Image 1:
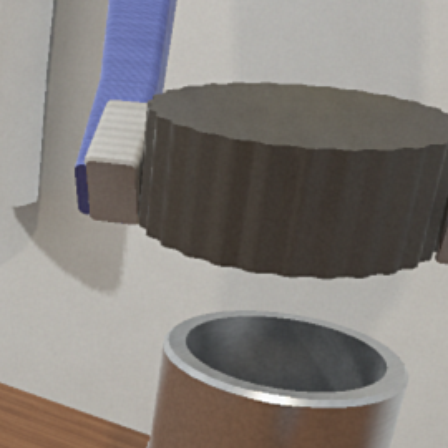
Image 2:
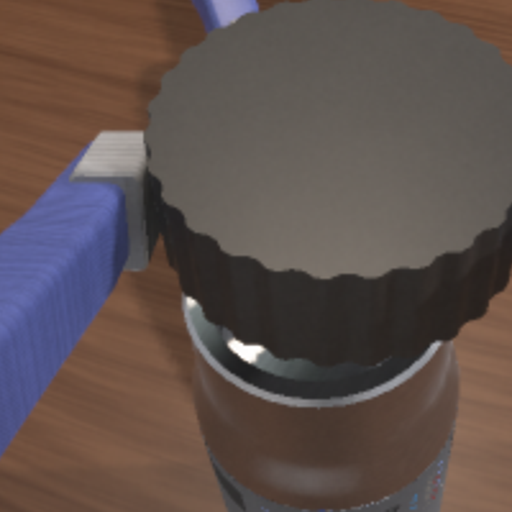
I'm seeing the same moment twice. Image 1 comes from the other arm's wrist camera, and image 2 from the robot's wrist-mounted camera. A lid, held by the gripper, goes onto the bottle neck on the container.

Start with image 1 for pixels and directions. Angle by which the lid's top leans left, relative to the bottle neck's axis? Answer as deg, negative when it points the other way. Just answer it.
+1
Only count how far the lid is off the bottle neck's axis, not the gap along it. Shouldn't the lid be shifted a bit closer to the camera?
Yes
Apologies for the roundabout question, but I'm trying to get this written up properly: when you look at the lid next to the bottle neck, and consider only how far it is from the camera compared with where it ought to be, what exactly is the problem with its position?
It's too far from the camera
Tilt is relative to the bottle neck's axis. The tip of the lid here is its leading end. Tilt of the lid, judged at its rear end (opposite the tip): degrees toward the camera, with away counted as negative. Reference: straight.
2°
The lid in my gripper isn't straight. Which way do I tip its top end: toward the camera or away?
Away from the camera.
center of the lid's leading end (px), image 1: (284, 227)
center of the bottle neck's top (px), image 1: (284, 351)
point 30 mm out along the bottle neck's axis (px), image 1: (319, 178)
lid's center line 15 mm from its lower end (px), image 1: (299, 135)
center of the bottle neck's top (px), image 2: (318, 281)
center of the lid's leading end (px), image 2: (342, 213)
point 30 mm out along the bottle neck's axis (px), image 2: (309, 157)
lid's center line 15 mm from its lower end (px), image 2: (342, 137)
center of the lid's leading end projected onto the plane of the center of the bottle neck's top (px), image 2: (345, 294)
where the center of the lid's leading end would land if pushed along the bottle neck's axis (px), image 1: (262, 342)
